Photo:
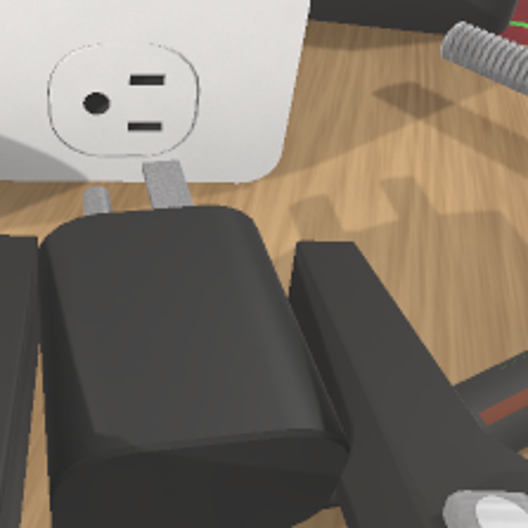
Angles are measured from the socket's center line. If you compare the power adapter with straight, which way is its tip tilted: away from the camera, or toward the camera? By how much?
Toward the camera, 4 degrees

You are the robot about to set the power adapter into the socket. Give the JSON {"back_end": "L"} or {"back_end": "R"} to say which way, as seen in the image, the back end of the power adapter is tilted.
{"back_end": "R"}

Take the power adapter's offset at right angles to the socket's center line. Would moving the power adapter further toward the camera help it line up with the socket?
No
